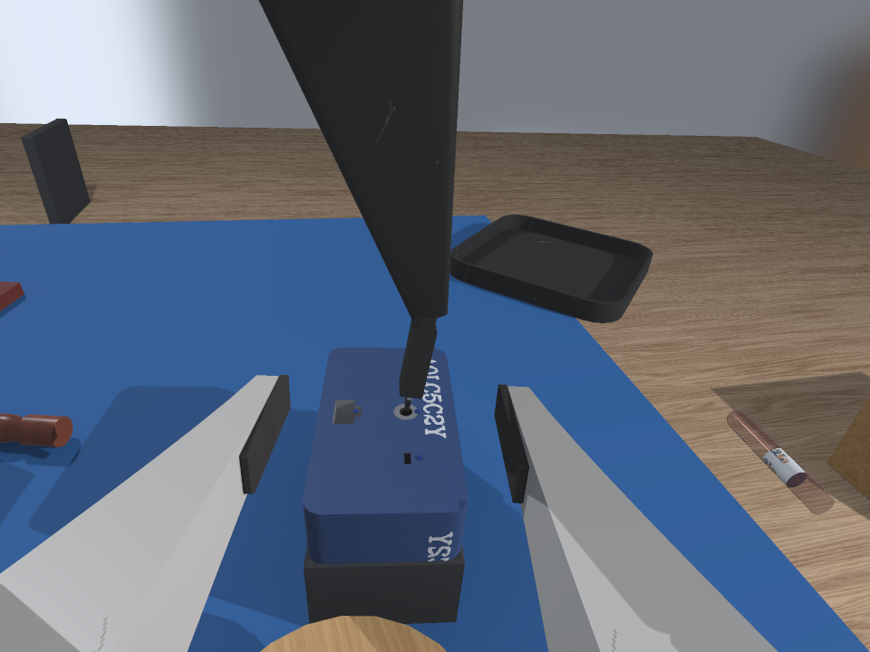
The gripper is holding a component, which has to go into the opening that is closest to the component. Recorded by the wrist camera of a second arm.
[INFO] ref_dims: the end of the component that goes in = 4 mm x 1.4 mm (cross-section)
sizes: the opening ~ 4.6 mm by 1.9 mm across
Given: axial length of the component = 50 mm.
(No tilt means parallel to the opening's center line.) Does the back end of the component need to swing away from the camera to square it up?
No

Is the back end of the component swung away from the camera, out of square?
Yes

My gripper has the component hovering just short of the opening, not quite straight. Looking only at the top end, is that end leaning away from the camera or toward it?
Away from the camera.

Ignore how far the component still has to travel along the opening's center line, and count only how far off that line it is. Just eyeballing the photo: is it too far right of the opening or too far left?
It's too far left.

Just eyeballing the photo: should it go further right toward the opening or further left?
It should go further right.

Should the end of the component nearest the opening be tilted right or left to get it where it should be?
right
